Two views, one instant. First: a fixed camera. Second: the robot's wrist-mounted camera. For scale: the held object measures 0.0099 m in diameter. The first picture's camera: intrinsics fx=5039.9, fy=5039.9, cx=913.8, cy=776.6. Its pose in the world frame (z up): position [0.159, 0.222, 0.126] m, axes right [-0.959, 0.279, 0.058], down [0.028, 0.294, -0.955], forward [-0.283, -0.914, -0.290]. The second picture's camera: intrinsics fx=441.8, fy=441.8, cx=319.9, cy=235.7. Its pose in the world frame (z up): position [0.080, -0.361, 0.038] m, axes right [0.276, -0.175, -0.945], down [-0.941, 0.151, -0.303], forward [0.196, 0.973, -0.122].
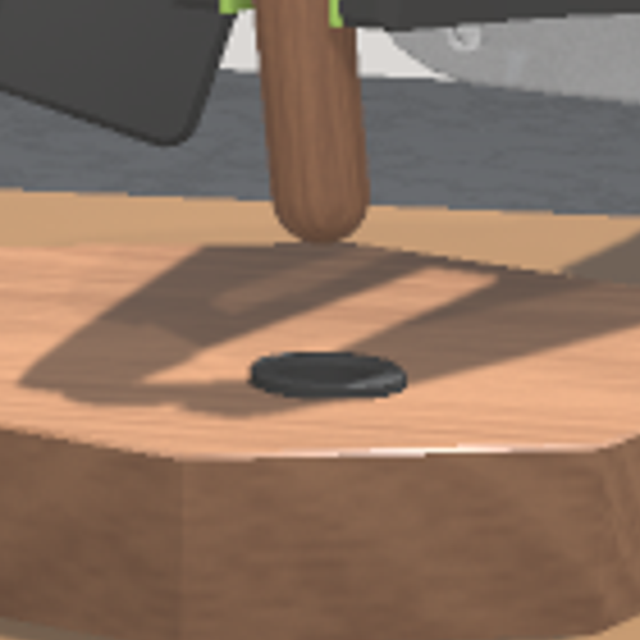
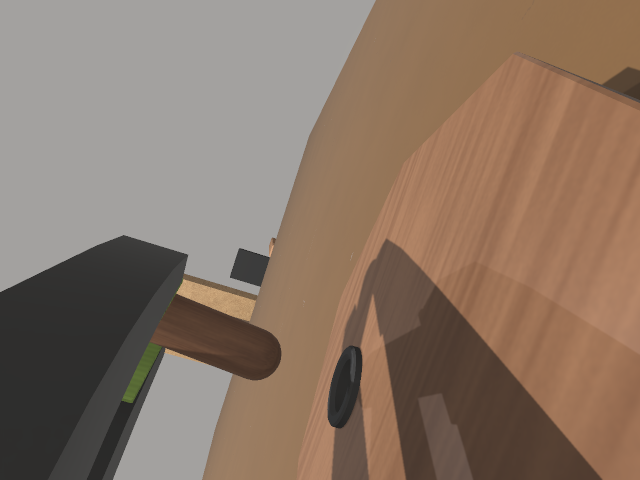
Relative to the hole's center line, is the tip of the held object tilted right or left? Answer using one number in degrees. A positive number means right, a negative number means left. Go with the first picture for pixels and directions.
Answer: 7
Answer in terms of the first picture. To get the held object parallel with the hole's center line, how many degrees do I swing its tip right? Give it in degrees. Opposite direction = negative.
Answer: -7
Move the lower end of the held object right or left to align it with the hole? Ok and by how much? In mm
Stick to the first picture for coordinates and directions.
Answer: right, 1 mm
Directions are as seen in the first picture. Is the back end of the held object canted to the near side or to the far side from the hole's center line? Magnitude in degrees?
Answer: far side, 4 deg
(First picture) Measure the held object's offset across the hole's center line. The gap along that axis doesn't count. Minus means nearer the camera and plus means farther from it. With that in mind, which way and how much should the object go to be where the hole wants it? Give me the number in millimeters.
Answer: +1 mm
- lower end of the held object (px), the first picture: (325, 243)
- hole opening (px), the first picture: (327, 367)
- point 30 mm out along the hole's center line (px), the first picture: (334, 70)
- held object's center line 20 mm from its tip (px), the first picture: (306, 42)
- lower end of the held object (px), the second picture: (278, 362)
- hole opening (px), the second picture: (339, 384)
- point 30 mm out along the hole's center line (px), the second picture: (191, 343)
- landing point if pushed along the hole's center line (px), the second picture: (339, 380)
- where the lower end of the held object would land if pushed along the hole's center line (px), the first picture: (322, 369)
